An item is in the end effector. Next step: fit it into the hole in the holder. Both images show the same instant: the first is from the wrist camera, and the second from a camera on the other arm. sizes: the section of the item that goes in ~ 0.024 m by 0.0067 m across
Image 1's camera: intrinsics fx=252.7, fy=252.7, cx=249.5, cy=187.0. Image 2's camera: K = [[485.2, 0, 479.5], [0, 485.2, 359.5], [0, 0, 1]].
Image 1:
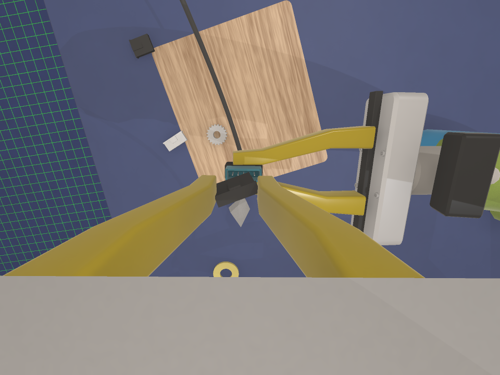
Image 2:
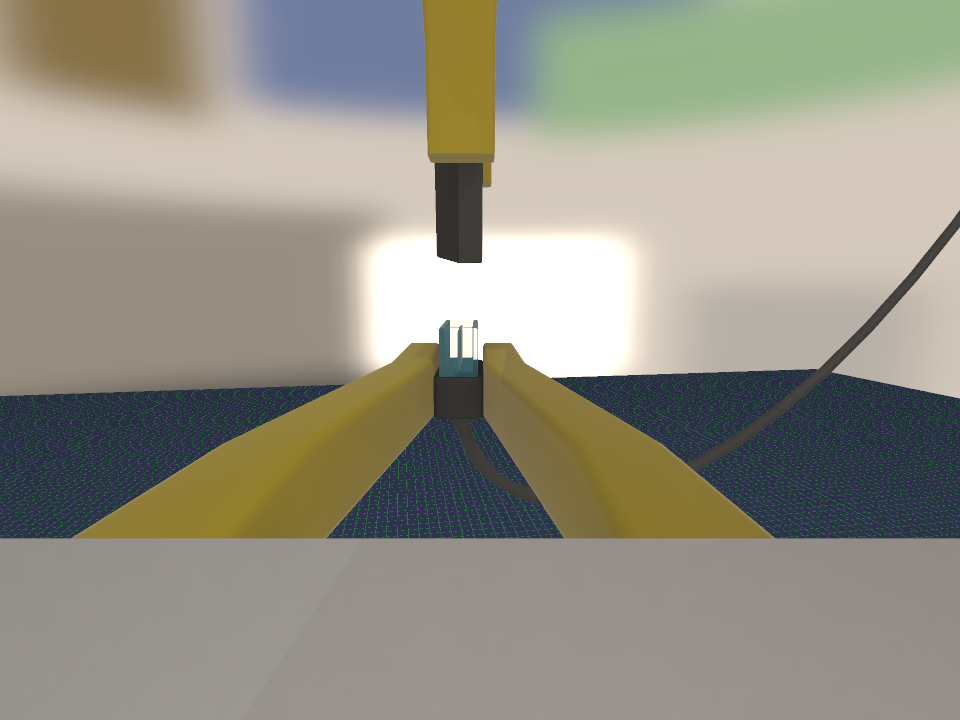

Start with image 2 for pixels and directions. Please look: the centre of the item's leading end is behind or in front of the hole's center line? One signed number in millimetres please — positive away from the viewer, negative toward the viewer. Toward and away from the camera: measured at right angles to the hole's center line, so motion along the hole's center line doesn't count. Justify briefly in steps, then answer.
Image 2: leading end at [458, 259], hole at [460, 323]
Image 1: leading end at [233, 182], hole at [243, 175]
Let g be the gap along the axis, d the offset away from image 2's camera, and s the offset to the right in image 2
s ≈ -0.4 mm
In image 2 it looks 18.6 mm out along the axis: 1.0 g + 0.09 d = 18.6
In image 1 it looks -6.3 mm across the axis (right is positive): -0.99 d - 0.1 s = -6.3
Solving: g = 18.0 mm, d = 6.4 mm
So: +6.4
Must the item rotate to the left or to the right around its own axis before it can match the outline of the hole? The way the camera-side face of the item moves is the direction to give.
left
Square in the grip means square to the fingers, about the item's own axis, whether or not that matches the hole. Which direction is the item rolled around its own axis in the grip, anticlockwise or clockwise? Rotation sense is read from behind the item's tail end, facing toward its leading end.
anticlockwise
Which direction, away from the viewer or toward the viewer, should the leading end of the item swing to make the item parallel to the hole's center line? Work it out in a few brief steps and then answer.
If it were straight, the item would be seen about 92° from end-on
It's seen about 85° from end-on
Its tail end leans 92 - 85 = 7° toward the viewer, so its leading end points away from the viewer
So: toward
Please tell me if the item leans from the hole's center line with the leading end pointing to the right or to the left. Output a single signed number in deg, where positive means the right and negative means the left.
0
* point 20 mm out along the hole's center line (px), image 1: [243, 181]
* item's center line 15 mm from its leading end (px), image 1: [235, 187]
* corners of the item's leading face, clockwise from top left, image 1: [215, 183], [248, 171], [251, 180], [219, 192]
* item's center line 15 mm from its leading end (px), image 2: [457, 206]
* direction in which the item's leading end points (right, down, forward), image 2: [0.00, 0.96, 0.28]
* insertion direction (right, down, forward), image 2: [0.00, 0.99, 0.17]
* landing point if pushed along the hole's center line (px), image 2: [458, 321]
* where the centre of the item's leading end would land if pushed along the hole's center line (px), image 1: [235, 176]
